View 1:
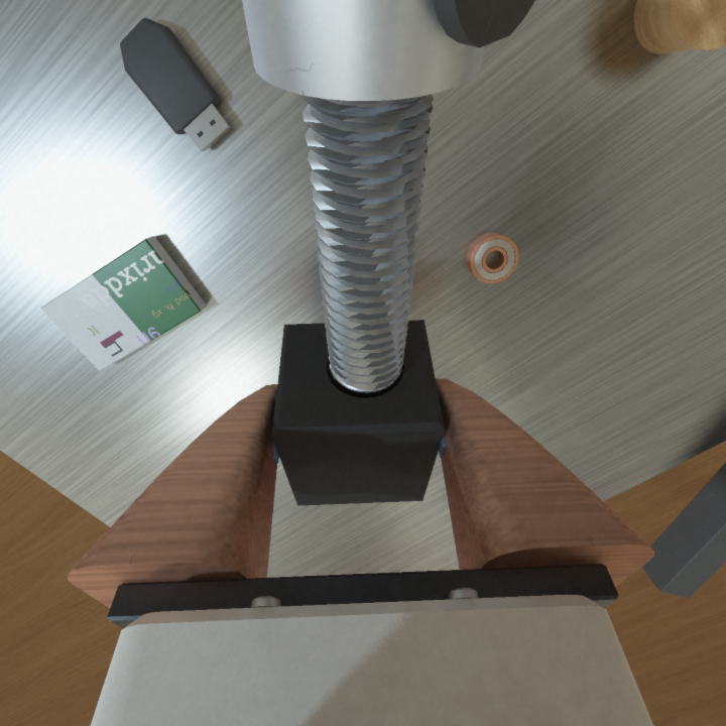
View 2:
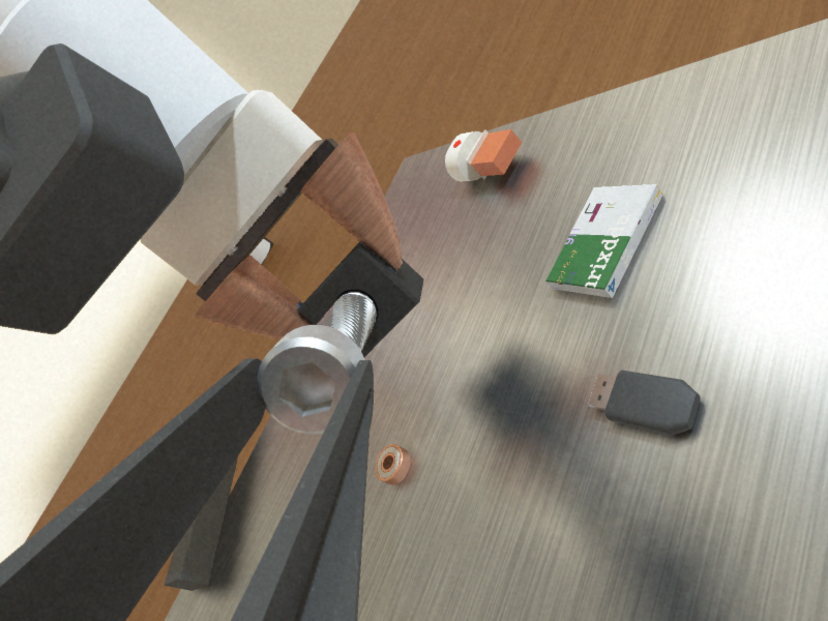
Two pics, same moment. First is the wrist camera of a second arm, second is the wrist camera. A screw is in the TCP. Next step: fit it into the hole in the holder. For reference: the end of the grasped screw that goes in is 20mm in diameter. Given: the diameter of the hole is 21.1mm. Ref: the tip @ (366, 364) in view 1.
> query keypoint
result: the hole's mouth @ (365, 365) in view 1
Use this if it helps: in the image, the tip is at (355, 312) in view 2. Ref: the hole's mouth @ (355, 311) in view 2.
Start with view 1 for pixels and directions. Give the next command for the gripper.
It's lined up and straight, so guide it straight in.
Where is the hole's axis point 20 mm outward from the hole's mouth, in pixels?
(365, 312)
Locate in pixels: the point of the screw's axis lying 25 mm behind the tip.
(366, 294)
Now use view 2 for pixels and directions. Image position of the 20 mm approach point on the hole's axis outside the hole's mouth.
(346, 324)
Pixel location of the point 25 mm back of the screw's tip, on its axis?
(344, 329)
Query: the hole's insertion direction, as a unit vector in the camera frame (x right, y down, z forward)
[0.06, -0.27, 0.96]
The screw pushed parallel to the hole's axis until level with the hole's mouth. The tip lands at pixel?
(355, 312)
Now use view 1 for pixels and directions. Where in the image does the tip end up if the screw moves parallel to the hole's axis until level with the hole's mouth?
(366, 364)
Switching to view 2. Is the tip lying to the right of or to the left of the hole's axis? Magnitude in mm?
0.0 mm
